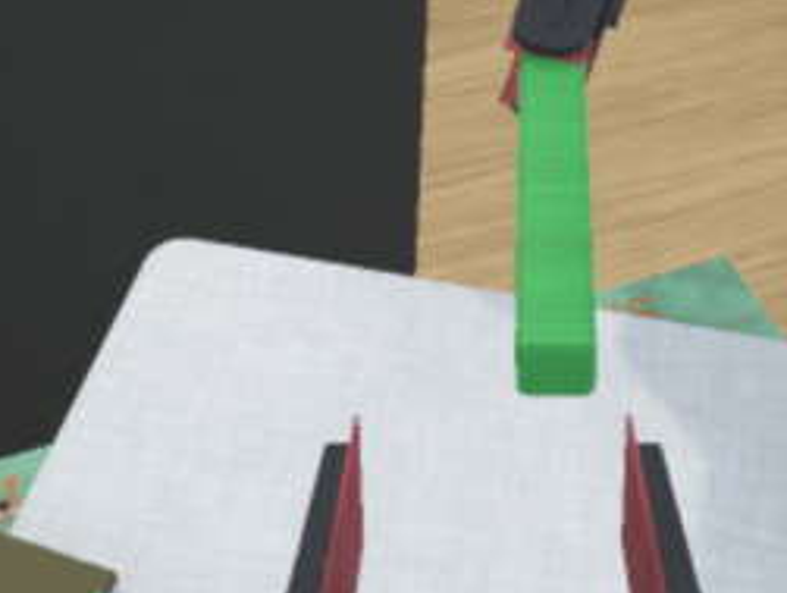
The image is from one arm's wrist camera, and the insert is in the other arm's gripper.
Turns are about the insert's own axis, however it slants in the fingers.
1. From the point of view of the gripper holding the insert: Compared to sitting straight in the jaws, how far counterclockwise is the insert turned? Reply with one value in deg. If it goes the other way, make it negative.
-6
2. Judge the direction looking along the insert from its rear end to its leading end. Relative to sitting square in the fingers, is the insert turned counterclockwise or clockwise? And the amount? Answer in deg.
6° clockwise
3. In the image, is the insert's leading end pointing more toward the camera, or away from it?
Toward
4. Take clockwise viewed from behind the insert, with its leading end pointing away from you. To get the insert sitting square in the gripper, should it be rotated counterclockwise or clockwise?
Counterclockwise
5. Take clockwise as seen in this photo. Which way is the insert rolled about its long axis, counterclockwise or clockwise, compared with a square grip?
Counterclockwise
